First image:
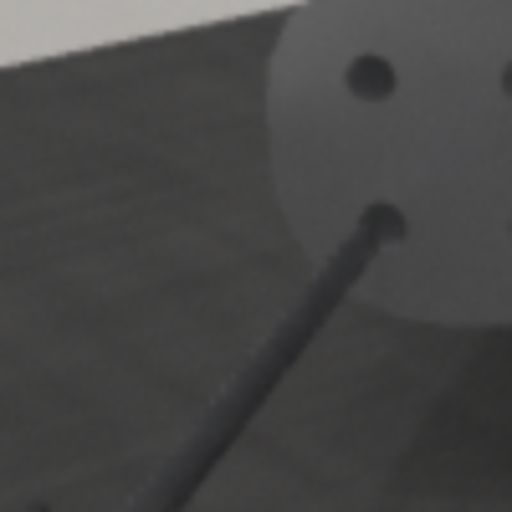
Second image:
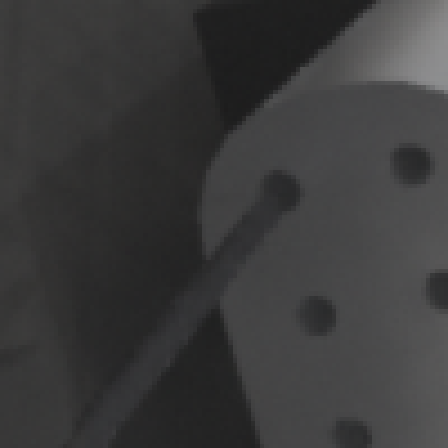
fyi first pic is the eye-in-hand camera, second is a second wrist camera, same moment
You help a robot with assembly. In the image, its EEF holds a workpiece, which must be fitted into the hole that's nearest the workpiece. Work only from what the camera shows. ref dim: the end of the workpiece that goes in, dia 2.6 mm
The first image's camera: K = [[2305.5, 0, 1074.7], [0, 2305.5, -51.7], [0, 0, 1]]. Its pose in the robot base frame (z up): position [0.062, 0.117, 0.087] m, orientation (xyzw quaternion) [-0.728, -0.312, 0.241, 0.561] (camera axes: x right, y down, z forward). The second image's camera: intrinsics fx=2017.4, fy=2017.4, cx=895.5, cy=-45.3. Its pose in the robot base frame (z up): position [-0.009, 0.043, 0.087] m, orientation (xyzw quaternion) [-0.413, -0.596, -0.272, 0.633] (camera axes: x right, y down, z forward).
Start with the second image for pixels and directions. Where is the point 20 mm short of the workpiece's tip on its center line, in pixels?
(201, 293)

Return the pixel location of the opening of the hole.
(279, 191)

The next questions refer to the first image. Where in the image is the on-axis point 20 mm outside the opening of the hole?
(280, 338)

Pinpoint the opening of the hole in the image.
(382, 226)

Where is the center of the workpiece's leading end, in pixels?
(376, 225)

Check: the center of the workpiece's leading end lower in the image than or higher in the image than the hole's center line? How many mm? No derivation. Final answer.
0.5 mm higher

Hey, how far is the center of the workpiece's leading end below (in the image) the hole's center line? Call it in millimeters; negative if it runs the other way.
-0.5

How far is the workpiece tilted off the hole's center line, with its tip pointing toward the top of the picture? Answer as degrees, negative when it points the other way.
0

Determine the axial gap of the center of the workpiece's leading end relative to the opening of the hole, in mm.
1.0

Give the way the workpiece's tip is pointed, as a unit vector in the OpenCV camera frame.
[0.00, -0.25, 0.97]

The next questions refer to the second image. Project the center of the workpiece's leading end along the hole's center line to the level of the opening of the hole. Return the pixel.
(284, 190)

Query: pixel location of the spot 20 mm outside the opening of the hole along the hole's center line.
(197, 278)

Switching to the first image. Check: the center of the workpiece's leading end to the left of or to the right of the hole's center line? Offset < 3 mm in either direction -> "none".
none

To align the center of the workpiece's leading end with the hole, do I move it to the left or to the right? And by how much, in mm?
0.0 mm

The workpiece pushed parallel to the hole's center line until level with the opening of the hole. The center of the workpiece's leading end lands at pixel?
(381, 220)

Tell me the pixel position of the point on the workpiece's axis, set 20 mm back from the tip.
(287, 338)

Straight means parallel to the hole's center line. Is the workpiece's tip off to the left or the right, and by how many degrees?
The left, 3°

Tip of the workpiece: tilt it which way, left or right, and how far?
3° to the right

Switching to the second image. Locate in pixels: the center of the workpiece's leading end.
(280, 194)

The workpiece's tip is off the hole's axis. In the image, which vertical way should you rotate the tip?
Down

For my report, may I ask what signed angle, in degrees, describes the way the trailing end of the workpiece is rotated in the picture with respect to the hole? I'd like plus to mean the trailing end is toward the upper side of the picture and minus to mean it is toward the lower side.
-3°
